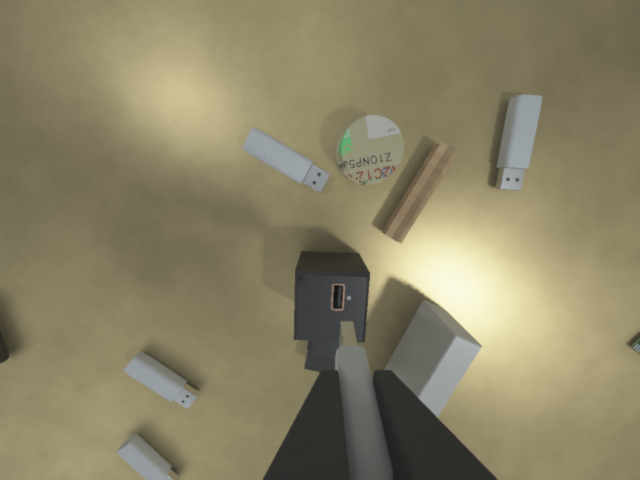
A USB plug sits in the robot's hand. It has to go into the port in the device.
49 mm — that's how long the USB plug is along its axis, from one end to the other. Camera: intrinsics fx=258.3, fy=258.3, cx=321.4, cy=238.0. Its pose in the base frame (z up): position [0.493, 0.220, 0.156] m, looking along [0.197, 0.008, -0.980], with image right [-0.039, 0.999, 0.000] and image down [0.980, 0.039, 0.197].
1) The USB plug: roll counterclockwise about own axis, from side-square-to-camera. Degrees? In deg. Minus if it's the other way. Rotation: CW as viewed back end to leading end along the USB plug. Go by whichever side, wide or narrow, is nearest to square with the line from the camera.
-9
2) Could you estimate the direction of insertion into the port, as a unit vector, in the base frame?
[0.00, 0.00, -1.00]
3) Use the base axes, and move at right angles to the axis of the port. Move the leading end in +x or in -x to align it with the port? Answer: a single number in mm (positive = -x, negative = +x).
0
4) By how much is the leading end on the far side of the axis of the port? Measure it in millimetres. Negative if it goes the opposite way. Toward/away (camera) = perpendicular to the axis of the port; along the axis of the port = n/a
0
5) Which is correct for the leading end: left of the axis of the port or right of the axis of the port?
Right
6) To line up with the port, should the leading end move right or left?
Left
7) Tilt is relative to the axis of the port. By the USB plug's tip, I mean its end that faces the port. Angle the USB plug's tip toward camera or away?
away
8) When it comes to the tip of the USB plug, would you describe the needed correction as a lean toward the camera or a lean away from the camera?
Away
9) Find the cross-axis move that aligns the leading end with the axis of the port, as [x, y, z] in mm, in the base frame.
[0.0, -1.0, 0.0]
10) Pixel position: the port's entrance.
(337, 297)
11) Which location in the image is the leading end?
(345, 334)
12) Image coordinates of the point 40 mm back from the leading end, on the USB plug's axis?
(365, 466)
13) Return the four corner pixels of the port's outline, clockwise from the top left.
(333, 284), (343, 285), (342, 309), (332, 308)
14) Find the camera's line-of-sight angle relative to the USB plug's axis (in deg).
43°
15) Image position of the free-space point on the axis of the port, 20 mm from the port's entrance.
(340, 317)
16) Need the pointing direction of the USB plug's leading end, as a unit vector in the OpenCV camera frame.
[-0.02, -0.38, 0.93]
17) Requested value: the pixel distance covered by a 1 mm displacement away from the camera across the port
1.9
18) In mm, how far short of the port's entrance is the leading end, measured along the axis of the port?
32 mm
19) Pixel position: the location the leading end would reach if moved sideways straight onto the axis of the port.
(343, 334)
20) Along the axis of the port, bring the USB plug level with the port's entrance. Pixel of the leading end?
(339, 297)
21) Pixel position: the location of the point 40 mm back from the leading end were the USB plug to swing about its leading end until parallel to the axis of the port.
(363, 441)
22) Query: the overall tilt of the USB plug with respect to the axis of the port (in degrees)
11°
